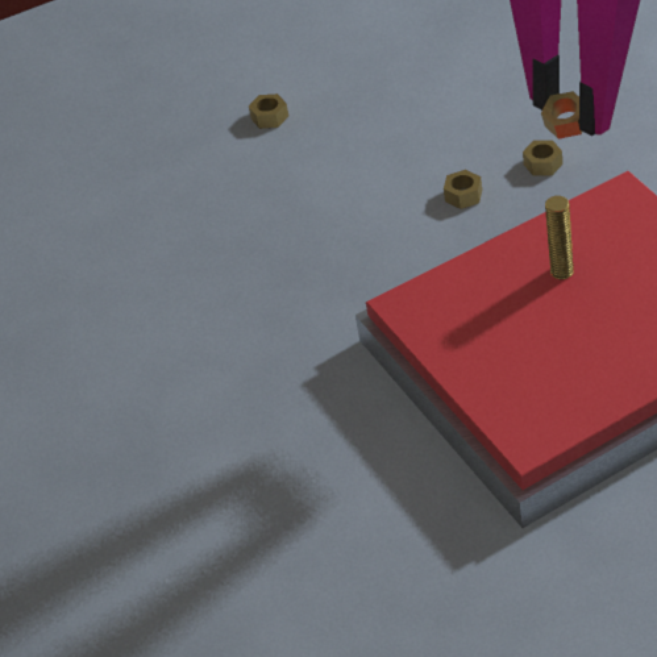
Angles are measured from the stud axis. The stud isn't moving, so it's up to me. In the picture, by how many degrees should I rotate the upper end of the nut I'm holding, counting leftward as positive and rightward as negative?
-8°
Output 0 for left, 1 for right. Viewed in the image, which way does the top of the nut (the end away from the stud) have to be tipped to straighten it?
1
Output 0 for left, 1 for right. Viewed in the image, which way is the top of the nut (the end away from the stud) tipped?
0
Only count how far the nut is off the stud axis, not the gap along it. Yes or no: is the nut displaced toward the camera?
No
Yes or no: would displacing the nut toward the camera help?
Yes
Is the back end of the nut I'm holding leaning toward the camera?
Yes.
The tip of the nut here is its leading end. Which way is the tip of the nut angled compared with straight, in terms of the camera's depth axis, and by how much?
Away from the camera, 10°
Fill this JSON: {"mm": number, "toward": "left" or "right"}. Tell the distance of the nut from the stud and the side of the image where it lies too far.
{"mm": 5.2, "toward": "right"}
